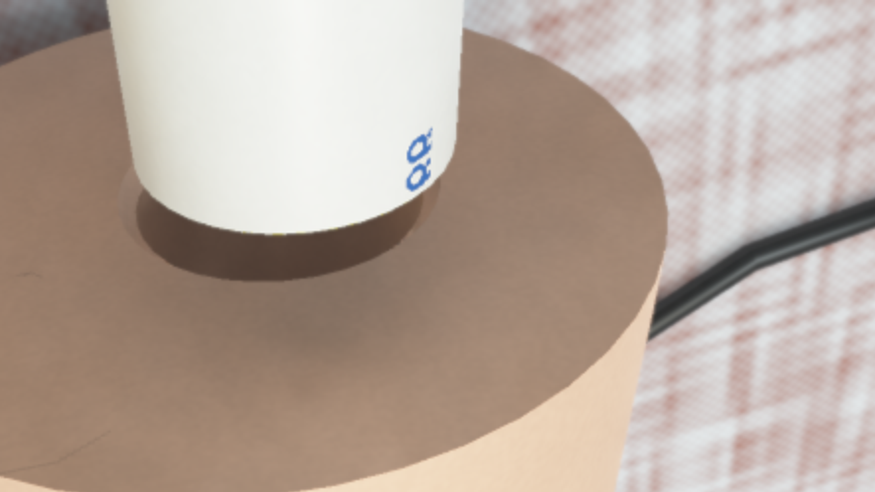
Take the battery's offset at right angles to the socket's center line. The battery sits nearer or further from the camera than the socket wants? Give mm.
Nearer, 10.9 mm.
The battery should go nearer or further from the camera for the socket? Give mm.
Further, 10.9 mm.
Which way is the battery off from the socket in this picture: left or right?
right
